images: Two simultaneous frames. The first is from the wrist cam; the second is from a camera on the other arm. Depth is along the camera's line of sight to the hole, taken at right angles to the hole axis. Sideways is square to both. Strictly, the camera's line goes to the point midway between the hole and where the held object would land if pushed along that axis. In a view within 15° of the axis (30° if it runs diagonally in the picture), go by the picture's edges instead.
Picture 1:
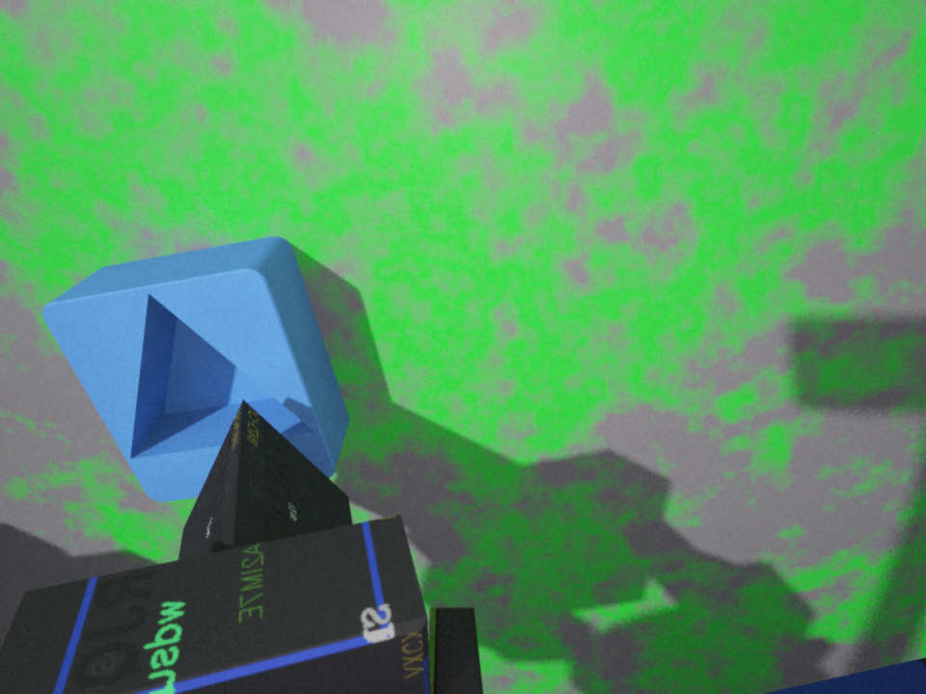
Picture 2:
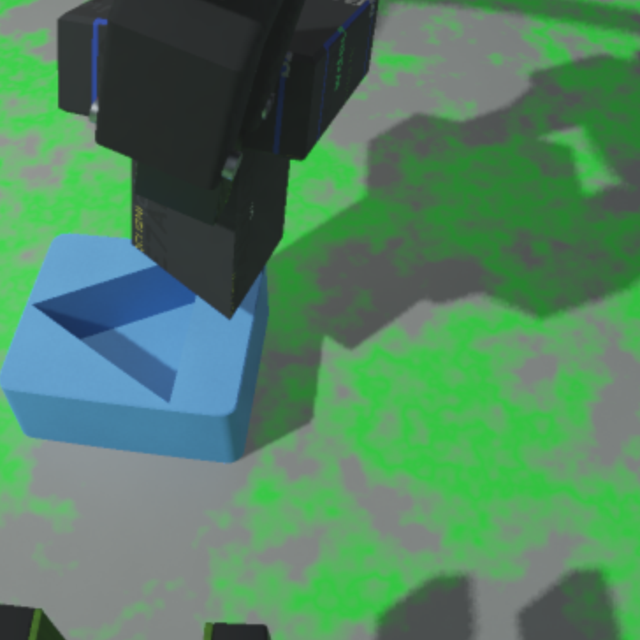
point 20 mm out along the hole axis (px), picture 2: [121, 257]

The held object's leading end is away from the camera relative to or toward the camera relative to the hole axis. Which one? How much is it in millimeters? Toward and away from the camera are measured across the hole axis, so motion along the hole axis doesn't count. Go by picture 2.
away, 4 mm

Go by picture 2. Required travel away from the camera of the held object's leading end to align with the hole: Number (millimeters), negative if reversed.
-4
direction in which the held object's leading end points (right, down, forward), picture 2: [-0.14, 0.84, 0.52]
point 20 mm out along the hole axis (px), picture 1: [158, 457]
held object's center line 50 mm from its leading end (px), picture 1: [256, 686]

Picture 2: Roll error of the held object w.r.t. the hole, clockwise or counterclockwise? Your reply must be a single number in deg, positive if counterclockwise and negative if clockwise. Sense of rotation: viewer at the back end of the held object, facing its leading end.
-10
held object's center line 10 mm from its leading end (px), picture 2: [216, 232]
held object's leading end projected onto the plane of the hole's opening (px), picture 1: [269, 454]
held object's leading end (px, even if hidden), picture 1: [260, 473]

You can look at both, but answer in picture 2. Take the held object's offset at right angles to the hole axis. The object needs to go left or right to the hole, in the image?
Left

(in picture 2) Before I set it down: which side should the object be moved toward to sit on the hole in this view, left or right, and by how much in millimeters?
Left, 20 millimeters
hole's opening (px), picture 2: [135, 315]
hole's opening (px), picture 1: [199, 399]

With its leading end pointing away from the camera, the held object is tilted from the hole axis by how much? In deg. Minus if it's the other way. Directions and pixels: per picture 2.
-13

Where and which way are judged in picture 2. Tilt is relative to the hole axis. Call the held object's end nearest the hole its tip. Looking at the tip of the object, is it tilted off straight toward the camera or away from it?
Toward
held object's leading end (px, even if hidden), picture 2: [214, 269]
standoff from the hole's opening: 7 mm
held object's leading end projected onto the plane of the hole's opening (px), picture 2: [216, 289]

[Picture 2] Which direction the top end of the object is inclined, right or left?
It is inclined to the right.

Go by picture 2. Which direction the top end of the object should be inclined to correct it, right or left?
It should be inclined to the left.
